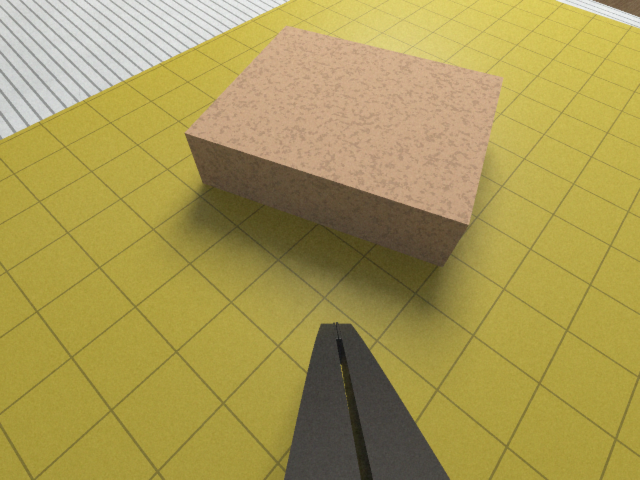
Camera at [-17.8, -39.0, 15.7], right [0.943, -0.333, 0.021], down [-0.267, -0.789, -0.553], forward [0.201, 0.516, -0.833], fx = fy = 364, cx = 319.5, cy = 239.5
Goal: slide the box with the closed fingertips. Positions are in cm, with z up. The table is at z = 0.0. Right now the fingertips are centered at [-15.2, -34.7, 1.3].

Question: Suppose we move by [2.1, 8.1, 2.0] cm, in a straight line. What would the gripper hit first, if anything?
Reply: The box
